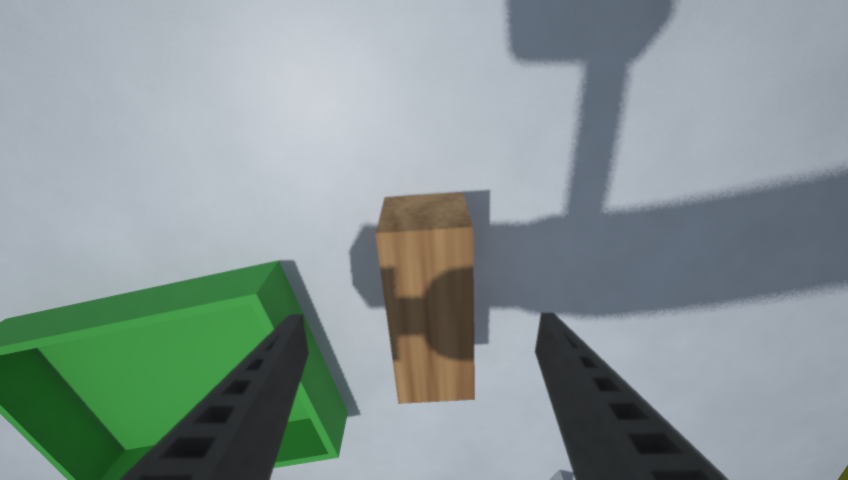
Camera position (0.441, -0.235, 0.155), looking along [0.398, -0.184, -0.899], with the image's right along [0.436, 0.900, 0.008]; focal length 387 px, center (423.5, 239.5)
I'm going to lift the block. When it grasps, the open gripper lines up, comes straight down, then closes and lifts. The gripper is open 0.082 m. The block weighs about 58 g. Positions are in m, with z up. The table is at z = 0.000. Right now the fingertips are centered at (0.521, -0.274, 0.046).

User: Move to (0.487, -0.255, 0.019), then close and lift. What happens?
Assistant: It's held firmly, and lifts cleanly.
